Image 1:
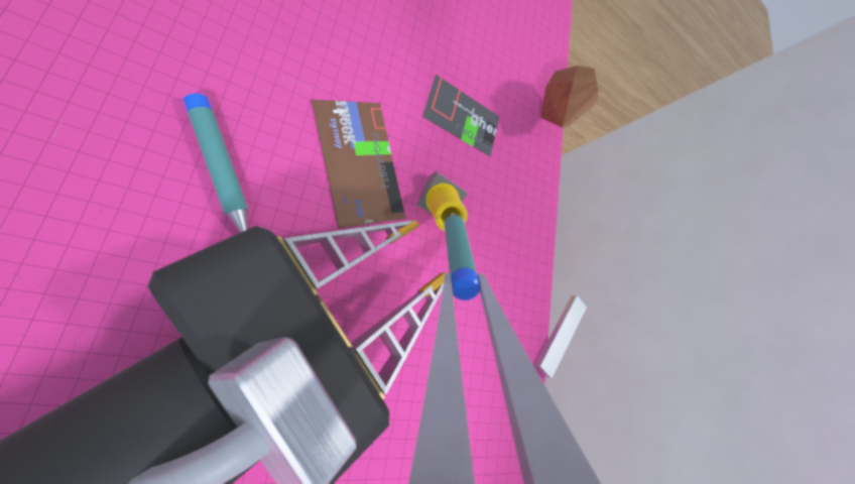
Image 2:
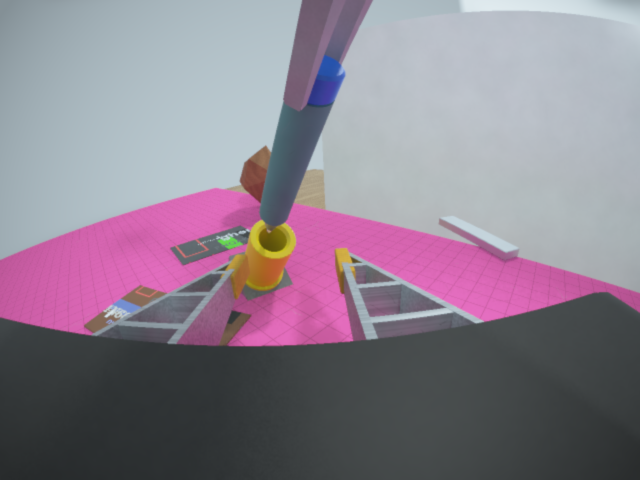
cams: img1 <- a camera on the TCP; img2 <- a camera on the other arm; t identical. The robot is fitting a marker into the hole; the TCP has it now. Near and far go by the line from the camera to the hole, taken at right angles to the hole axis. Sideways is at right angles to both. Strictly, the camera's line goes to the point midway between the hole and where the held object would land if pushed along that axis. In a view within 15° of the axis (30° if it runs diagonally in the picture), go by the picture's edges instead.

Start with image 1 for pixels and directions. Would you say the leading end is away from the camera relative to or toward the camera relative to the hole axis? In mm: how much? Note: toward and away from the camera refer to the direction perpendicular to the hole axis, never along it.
toward, 3 mm
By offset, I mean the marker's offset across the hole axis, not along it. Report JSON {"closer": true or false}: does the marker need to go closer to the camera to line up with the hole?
{"closer": false}
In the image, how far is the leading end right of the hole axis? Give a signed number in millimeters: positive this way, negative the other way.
2
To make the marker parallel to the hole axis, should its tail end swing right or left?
right
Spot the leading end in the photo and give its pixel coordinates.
(452, 214)
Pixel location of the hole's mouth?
(451, 217)
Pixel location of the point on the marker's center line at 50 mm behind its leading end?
(457, 242)
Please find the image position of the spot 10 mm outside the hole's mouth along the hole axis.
(453, 222)
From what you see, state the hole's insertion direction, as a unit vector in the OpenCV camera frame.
[-0.13, -0.46, 0.88]
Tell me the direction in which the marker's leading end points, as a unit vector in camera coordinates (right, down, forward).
[0.00, -0.47, 0.89]
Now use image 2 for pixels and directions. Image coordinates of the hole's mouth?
(273, 237)
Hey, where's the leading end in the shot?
(268, 231)
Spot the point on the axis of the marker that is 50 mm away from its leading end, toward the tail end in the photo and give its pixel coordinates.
(284, 176)
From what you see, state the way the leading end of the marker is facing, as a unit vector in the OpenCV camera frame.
[-0.28, 0.42, 0.86]
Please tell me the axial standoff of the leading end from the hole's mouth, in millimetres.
3 mm
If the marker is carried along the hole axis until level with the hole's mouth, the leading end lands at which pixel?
(268, 233)
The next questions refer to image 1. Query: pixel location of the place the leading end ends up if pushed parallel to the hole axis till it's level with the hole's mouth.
(451, 212)
